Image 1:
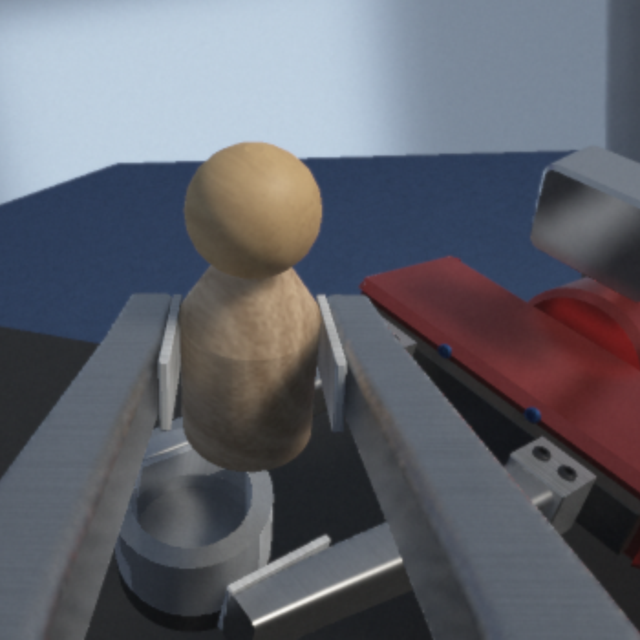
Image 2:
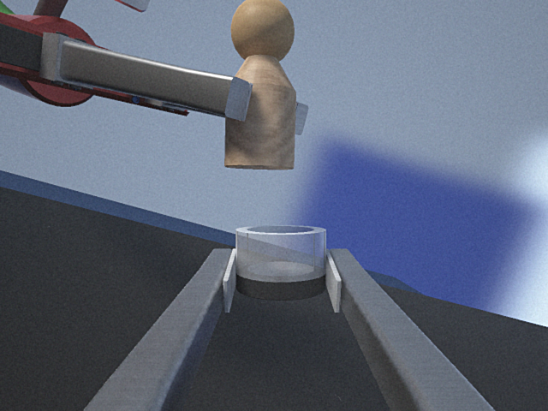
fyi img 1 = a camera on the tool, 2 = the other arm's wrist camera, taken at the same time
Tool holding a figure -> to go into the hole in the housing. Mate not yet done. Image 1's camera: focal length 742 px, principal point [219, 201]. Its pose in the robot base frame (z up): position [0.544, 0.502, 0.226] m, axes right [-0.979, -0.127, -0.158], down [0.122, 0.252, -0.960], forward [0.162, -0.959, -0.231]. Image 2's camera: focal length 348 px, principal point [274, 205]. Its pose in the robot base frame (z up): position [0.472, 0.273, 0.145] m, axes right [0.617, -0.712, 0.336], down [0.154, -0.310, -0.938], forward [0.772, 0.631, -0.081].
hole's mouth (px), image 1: [191, 491]
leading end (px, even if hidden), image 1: [246, 422]
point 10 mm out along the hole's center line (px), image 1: [190, 462]
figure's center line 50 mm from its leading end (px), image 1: [252, 213]
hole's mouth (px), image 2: [280, 229]
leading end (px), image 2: [259, 168]
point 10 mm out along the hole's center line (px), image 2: [280, 205]
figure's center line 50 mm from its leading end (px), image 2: [262, 34]
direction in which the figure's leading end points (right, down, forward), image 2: [-0.03, 1.00, 0.07]
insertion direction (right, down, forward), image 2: [0.00, 1.00, 0.04]
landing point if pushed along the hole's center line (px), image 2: [259, 231]
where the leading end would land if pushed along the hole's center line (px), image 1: [245, 498]
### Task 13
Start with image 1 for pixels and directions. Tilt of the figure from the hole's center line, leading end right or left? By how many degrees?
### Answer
left, 0.5°
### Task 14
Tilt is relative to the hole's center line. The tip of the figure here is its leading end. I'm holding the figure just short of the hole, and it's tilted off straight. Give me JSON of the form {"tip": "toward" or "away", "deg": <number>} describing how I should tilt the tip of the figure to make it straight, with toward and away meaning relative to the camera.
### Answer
{"tip": "away", "deg": 2.3}
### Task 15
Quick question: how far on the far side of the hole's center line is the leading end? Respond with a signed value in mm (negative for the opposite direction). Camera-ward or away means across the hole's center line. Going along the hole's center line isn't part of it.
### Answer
-2
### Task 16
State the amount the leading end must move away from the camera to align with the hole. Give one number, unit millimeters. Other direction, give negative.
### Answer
2
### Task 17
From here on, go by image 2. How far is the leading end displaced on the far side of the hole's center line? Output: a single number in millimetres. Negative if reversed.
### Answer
-9
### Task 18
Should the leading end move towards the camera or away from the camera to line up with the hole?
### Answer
away
